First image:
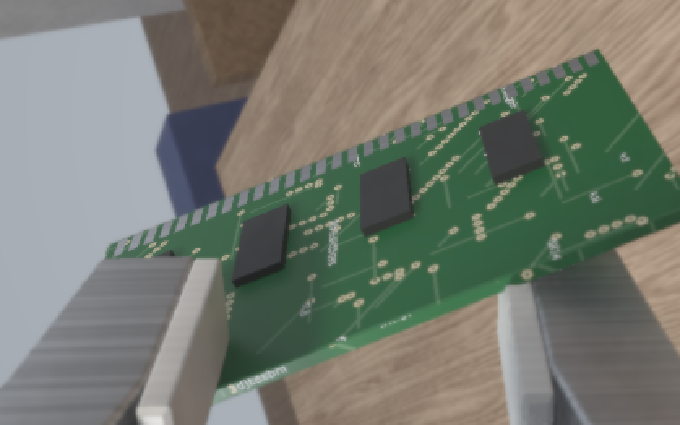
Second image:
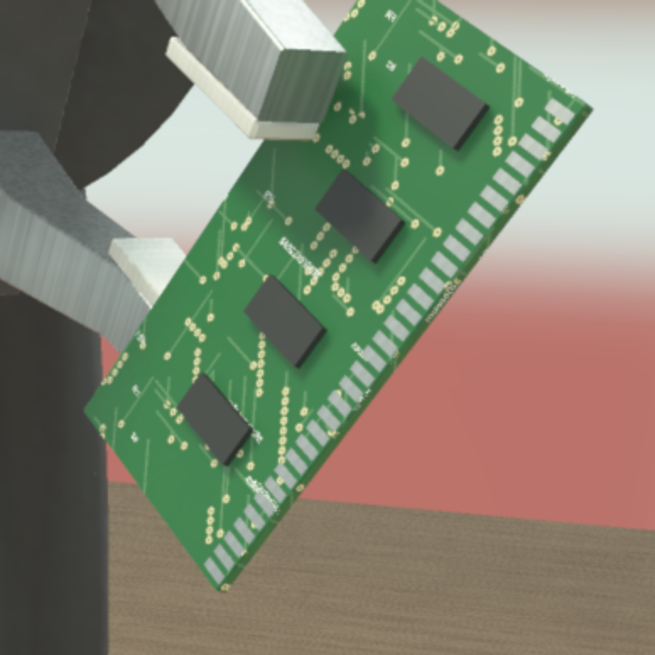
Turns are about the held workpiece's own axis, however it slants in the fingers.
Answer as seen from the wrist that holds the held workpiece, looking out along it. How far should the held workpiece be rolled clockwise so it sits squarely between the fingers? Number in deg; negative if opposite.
22

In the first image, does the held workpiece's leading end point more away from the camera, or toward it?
away

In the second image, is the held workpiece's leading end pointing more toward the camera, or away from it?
toward

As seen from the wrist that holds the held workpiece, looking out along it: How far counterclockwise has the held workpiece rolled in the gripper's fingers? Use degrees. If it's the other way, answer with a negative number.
22
